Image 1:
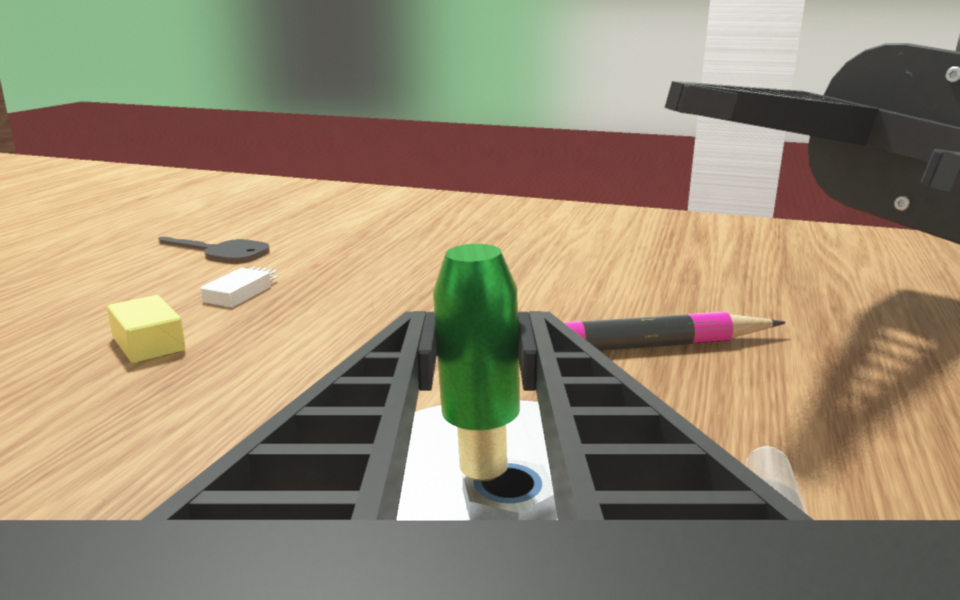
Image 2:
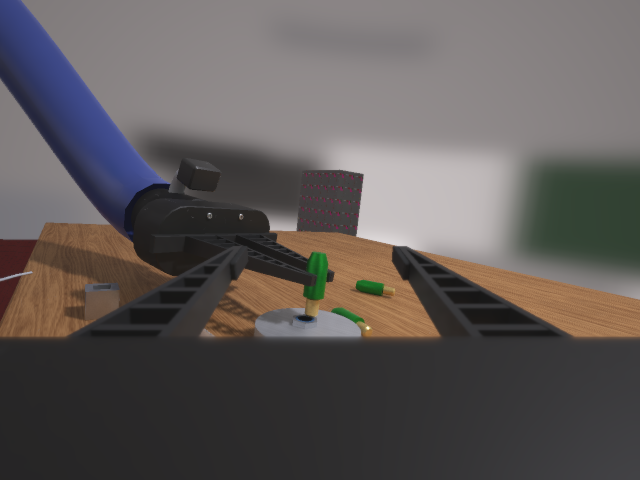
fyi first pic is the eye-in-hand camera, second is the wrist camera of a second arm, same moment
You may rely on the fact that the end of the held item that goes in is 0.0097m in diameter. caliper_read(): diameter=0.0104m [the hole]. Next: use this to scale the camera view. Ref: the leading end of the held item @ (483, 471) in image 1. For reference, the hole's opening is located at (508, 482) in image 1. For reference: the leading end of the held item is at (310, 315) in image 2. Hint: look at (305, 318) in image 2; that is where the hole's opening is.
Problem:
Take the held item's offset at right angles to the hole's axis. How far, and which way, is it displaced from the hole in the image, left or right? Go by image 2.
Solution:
4 mm right
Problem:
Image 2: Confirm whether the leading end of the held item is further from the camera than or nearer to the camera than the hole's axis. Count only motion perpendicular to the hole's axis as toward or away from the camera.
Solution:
further
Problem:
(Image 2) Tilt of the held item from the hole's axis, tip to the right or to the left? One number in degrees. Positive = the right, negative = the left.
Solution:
-1.3
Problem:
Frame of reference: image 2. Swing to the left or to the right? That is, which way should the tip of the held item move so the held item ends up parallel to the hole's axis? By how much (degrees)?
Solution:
right, 1.3 degrees
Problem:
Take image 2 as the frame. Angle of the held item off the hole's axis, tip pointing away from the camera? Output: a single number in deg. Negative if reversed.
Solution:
-2.6
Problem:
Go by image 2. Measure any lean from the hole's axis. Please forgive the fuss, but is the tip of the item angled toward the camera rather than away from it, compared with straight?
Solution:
Yes
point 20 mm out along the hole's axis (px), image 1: (510, 392)
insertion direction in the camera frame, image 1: [-0.01, 0.93, 0.36]
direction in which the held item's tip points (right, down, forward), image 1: [0.04, 0.93, 0.37]
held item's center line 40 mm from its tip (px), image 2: (318, 260)
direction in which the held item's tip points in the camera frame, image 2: [-0.13, 0.99, 0.07]
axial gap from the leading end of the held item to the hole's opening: 2 mm
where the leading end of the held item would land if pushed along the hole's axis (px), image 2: (310, 317)
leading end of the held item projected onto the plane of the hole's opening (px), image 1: (483, 478)
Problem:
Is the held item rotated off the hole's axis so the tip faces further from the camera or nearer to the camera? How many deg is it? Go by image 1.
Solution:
further, 0.5 degrees
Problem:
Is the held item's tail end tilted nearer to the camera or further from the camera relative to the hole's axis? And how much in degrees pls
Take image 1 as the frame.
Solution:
nearer, 0.5 degrees
